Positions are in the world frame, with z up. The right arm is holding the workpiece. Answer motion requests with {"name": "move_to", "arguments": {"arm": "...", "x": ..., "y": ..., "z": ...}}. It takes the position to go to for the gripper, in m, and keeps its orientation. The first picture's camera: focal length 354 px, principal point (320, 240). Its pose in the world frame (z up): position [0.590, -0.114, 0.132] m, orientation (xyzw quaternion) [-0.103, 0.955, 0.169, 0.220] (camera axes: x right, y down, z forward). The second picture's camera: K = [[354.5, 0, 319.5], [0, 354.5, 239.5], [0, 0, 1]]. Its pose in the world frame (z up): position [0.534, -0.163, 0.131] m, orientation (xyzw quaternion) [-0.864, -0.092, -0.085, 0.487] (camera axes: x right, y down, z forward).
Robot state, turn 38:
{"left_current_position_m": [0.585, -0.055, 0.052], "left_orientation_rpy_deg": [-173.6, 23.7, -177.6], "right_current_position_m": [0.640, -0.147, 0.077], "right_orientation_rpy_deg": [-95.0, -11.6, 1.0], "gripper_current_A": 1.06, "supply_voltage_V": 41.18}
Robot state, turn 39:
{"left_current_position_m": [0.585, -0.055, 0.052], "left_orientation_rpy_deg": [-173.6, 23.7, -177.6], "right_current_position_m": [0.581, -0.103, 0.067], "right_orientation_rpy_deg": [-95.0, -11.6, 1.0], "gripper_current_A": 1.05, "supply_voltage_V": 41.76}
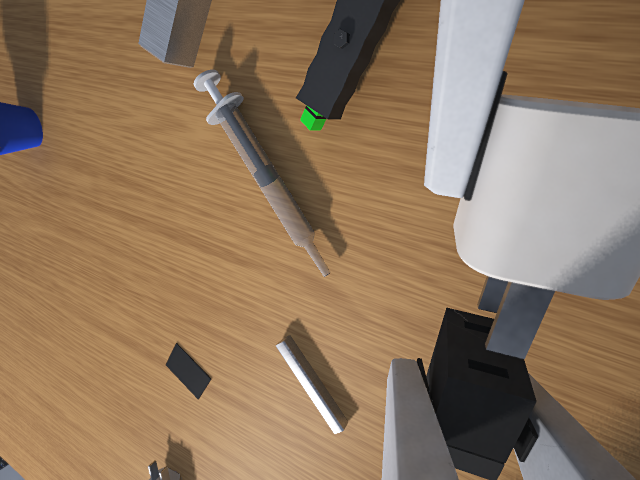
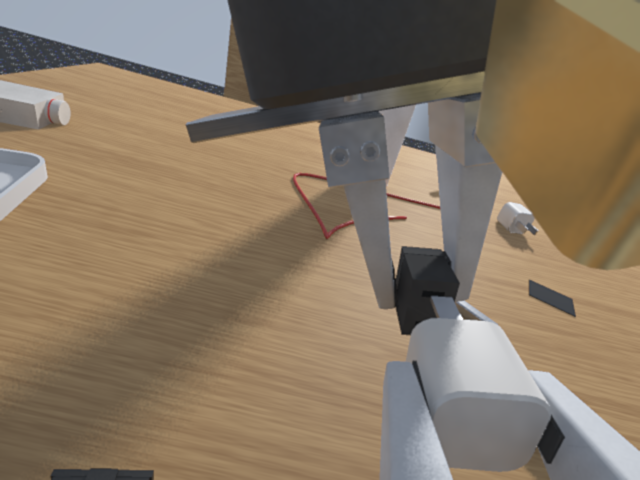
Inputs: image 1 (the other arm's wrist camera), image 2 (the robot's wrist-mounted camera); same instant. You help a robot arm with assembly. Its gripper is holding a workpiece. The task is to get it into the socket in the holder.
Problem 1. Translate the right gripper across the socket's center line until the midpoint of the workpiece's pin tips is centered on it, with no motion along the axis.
{"name": "move_to", "arguments": {"arm": "right", "x": 0.582, "y": -0.103, "z": 0.063}}
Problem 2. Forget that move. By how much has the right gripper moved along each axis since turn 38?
[-0.059, 0.044, -0.010]
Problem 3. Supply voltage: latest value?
41.76 V
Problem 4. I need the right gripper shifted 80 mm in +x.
{"name": "move_to", "arguments": {"arm": "right", "x": 0.661, "y": -0.103, "z": 0.067}}
